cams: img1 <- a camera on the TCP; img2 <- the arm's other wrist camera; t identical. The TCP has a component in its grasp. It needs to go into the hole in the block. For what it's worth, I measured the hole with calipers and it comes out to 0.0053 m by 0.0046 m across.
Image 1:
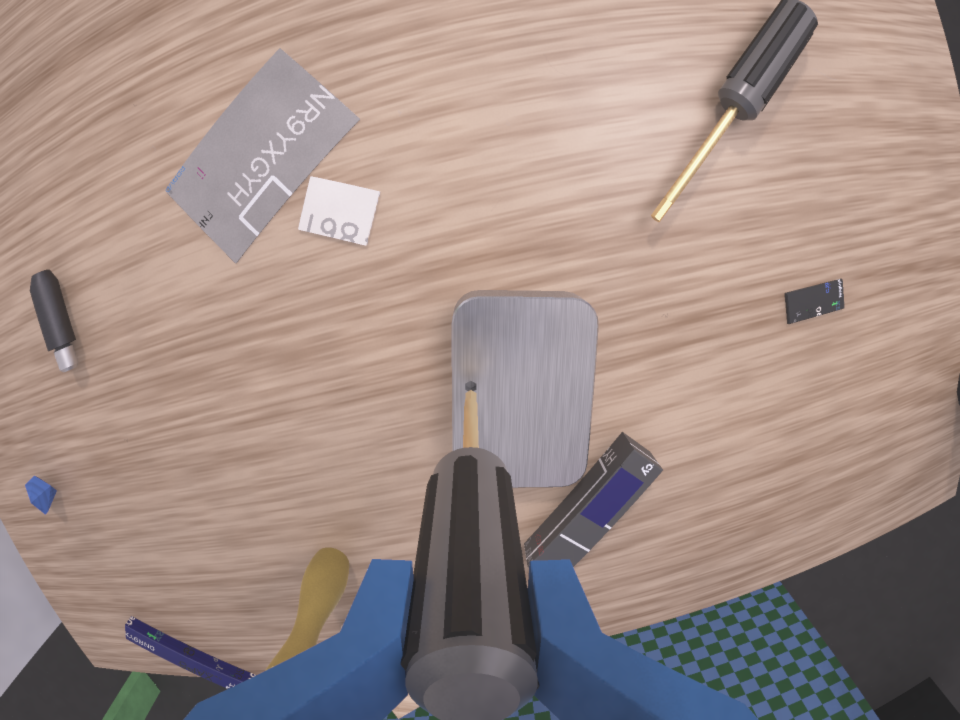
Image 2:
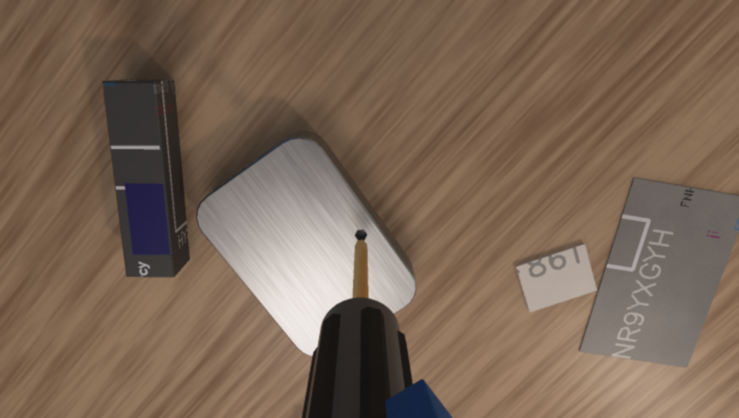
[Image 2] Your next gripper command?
It's lined up and straight, so guide it straight in.
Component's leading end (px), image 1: (470, 395)
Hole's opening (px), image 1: (470, 386)
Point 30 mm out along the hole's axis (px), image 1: (470, 413)
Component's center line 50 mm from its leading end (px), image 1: (470, 451)
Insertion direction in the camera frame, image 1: [-0.01, -0.27, 0.96]
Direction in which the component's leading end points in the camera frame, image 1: [-0.02, -0.27, 0.96]
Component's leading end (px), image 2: (361, 245)
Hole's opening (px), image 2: (360, 235)
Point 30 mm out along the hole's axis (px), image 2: (360, 262)
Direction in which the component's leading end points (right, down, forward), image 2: [-0.01, -0.27, 0.96]
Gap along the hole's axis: 12 mm
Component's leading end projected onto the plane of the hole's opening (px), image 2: (361, 235)
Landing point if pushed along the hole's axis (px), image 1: (470, 386)
